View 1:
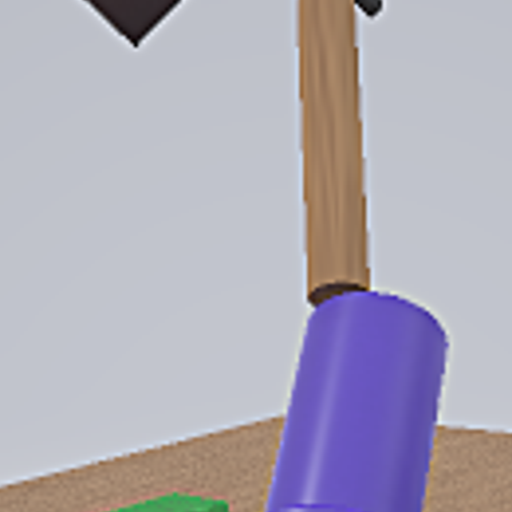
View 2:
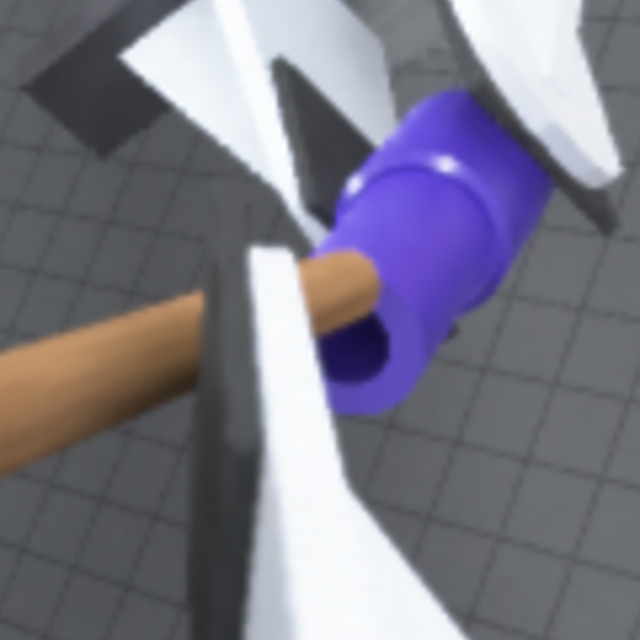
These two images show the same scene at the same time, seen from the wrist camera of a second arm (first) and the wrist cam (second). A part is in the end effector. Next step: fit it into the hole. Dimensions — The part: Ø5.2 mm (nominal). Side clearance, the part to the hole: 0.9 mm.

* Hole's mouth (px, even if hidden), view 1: (376, 339)
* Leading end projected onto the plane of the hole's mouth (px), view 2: (349, 280)
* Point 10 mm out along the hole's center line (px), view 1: (393, 251)
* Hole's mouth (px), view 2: (344, 341)
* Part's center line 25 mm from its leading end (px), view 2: (244, 323)
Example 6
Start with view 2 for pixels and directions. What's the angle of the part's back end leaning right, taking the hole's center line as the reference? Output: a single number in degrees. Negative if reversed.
1
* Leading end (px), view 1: (339, 297)
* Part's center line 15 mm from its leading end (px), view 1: (332, 142)
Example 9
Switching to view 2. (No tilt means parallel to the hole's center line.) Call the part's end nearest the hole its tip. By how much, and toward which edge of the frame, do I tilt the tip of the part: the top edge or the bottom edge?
17° toward the top edge
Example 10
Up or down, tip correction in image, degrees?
Up 17°
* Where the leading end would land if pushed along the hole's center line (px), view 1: (337, 306)
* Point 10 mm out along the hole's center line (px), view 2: (303, 397)
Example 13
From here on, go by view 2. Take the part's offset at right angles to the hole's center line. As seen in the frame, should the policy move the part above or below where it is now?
Below
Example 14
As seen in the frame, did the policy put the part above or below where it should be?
Above
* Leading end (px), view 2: (346, 284)
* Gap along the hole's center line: 0.9 mm
